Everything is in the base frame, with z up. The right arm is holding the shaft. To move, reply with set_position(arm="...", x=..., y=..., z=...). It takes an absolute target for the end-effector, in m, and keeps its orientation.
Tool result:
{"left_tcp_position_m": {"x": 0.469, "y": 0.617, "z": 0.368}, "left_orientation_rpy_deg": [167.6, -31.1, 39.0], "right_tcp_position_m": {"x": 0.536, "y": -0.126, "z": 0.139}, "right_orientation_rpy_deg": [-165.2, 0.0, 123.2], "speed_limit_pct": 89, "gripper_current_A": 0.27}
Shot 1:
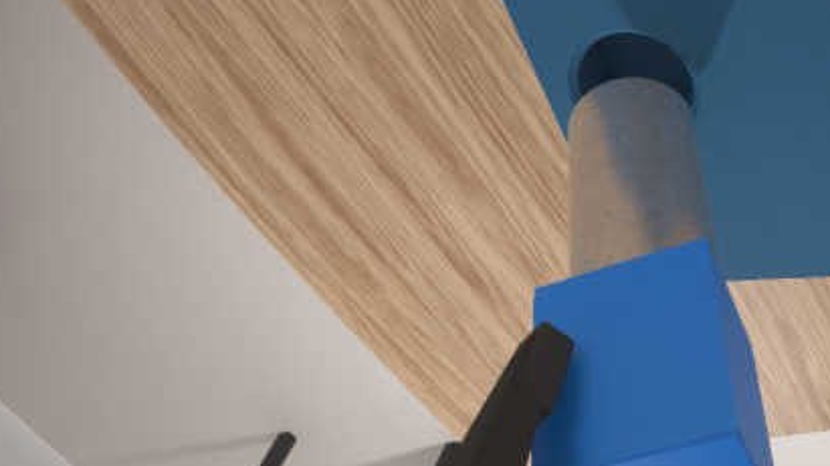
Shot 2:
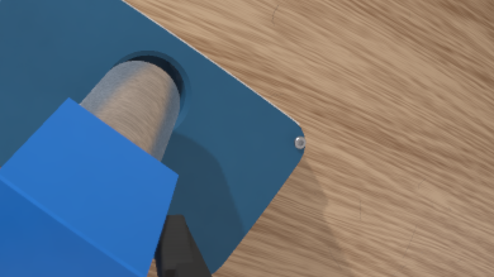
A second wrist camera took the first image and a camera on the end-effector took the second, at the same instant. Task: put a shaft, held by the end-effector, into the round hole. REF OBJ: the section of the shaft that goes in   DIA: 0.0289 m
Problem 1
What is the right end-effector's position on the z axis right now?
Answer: 0.139 m

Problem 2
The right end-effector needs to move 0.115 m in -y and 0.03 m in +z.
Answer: set_position(arm="right", x=0.536, y=-0.241, z=0.169)
